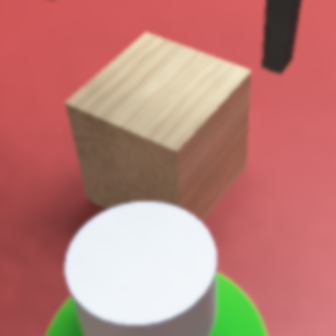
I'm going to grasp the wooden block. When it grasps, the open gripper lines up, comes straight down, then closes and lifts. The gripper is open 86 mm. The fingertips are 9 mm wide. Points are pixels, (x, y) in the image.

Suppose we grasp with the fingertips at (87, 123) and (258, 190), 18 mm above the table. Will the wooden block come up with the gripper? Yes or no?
Yes
